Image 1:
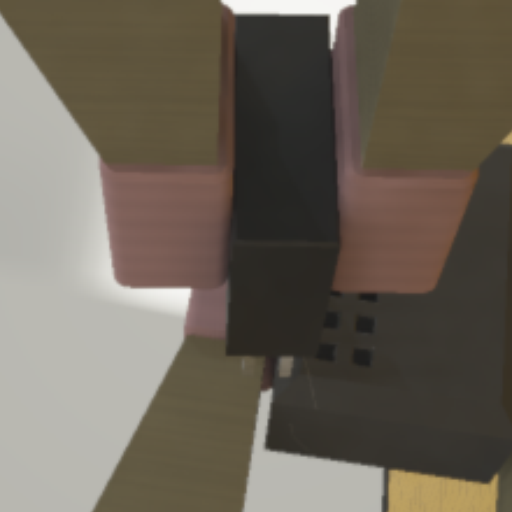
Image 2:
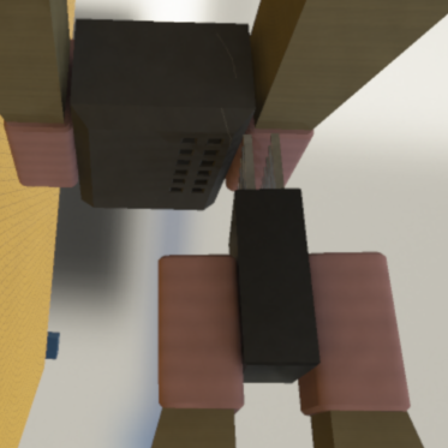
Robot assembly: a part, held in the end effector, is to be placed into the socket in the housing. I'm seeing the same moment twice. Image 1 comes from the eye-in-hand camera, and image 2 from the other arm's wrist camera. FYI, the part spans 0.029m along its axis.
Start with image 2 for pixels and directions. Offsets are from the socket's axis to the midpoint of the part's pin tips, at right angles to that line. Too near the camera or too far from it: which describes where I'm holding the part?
Too near the camera.

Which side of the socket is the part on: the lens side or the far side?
the lens side

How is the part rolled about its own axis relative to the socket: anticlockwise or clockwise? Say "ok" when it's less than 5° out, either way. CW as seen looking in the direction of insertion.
Anticlockwise

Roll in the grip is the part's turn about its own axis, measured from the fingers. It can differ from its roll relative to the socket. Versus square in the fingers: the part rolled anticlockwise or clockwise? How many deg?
0°
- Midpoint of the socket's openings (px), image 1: (353, 274)
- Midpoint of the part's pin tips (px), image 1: (265, 289)
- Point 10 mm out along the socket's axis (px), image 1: (365, 224)
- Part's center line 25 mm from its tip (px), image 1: (281, 148)
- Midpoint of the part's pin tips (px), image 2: (255, 163)
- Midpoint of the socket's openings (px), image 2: (193, 168)
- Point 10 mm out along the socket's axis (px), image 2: (195, 232)
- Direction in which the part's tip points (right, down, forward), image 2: [0.02, -0.91, 0.42]
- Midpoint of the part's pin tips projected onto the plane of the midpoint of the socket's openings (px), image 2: (255, 160)
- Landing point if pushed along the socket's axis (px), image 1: (264, 292)

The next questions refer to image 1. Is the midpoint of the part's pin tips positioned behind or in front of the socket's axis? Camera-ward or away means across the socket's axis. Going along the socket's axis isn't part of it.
In front

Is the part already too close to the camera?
Yes
